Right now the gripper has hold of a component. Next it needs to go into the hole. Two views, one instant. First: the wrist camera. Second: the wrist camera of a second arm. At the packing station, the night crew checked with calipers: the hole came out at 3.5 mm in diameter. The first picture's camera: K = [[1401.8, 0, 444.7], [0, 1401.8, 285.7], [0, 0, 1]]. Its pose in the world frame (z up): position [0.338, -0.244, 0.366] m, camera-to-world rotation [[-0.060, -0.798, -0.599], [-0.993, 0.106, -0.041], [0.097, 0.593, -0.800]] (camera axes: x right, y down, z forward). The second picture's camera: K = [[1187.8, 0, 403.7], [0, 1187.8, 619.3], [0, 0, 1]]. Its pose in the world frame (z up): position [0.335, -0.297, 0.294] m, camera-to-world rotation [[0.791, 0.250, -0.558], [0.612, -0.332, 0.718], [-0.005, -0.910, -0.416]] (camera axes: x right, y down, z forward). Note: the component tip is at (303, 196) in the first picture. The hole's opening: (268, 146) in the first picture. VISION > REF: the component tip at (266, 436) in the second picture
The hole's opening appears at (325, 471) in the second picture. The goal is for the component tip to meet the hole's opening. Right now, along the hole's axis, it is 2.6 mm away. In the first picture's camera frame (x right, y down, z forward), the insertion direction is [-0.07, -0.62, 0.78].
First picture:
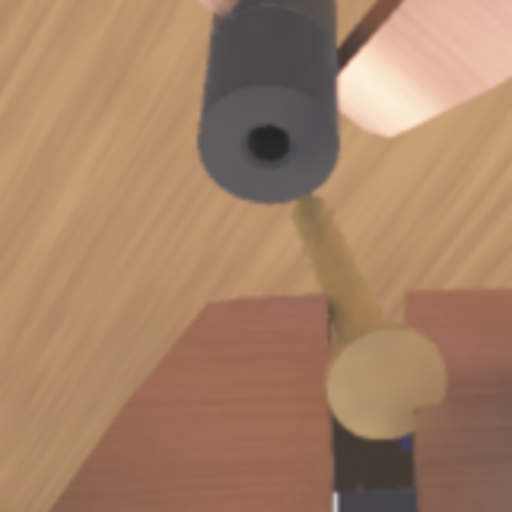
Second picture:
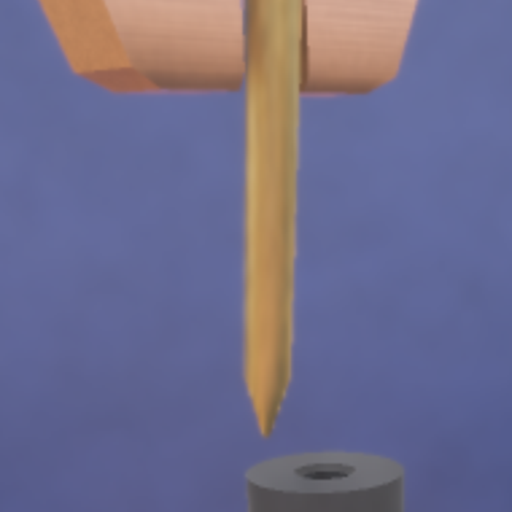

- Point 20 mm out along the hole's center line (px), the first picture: (260, 303)
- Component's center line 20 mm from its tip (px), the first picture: (343, 286)
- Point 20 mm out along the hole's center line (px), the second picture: (313, 175)
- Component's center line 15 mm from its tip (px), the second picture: (269, 232)
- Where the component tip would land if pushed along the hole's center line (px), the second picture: (268, 471)
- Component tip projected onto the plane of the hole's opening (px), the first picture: (303, 178)

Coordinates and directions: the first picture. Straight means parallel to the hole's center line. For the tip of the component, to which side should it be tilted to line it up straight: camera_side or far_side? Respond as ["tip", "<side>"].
["tip", "camera_side"]

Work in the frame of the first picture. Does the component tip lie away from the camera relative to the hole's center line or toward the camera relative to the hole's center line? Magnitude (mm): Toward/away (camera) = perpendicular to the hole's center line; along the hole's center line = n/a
2.9 mm away

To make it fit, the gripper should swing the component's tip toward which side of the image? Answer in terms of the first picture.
Right

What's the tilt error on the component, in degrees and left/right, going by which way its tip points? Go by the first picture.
8° left

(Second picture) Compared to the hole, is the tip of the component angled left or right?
Left.

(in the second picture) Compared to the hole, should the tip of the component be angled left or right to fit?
Right.
